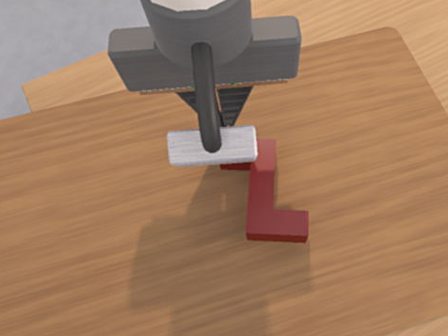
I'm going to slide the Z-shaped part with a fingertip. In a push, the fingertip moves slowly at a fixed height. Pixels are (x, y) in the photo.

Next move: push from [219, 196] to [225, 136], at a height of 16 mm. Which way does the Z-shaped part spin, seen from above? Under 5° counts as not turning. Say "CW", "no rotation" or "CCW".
CW
